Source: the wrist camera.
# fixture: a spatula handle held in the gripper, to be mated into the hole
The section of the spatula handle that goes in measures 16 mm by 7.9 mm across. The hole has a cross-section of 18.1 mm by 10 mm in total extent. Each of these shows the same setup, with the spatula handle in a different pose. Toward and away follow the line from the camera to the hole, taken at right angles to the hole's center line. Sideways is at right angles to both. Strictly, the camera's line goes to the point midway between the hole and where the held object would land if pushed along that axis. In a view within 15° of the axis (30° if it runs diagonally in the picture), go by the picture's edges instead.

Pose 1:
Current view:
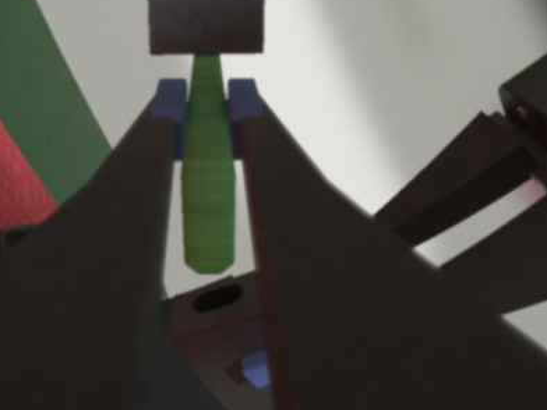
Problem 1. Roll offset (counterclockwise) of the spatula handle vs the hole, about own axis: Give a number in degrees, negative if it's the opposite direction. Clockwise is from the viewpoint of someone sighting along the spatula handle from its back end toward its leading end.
0
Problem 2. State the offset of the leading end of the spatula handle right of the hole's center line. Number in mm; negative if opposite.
3

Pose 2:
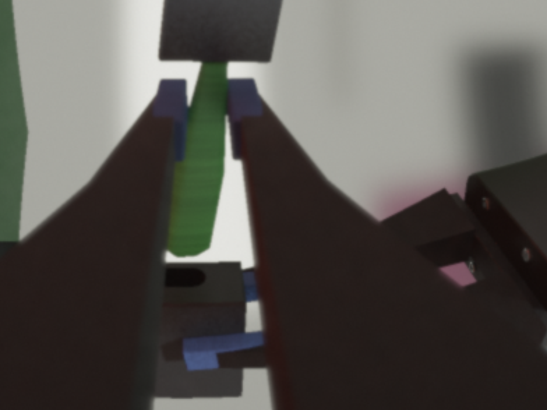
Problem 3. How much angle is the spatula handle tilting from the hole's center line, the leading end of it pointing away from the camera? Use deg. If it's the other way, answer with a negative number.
6
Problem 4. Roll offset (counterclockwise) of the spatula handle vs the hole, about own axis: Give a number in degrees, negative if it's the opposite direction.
12
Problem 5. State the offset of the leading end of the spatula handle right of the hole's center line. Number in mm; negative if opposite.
3
